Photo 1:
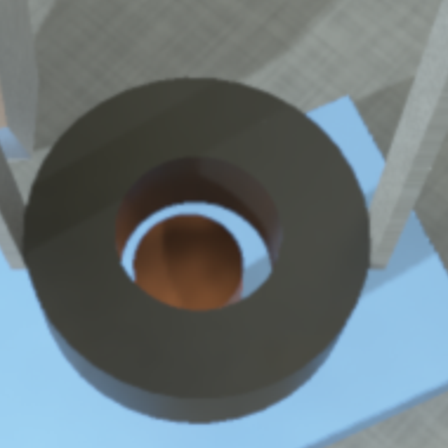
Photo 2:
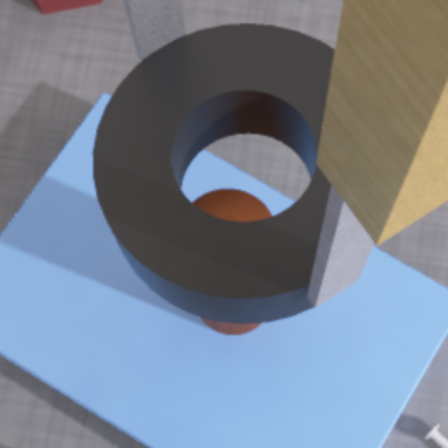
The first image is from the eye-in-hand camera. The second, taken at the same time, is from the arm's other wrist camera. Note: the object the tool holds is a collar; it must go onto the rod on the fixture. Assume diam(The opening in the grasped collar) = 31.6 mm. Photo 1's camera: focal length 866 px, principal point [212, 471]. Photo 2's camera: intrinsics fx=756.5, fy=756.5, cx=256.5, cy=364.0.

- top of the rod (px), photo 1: [188, 264]
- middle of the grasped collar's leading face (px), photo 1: [196, 272]
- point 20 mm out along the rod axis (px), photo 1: [185, 220]
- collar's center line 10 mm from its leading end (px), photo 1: [197, 250]
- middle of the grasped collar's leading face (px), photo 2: [246, 192]
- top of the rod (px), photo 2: [227, 234]
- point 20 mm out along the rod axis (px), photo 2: [223, 201]
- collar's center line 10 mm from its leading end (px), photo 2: [245, 172]
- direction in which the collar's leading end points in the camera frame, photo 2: [0.02, 0.24, 0.97]
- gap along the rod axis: 11.9 mm
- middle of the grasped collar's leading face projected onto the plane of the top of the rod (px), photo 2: [247, 212]
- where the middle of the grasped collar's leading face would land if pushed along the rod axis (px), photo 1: [197, 295]
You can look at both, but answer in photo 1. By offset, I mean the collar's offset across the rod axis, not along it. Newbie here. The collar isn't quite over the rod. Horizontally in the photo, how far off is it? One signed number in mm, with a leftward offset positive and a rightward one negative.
-1.7 mm
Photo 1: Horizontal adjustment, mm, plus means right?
-1.7 mm
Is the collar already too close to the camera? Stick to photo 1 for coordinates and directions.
Yes
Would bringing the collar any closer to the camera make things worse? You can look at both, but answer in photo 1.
Yes
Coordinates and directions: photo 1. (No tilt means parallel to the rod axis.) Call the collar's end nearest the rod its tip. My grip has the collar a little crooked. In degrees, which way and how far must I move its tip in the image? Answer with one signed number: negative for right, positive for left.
-2°
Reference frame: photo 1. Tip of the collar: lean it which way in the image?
Right
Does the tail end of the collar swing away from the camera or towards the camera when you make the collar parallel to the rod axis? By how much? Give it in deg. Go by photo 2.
2° towards
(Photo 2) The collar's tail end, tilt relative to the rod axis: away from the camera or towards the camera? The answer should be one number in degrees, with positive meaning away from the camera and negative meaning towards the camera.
2
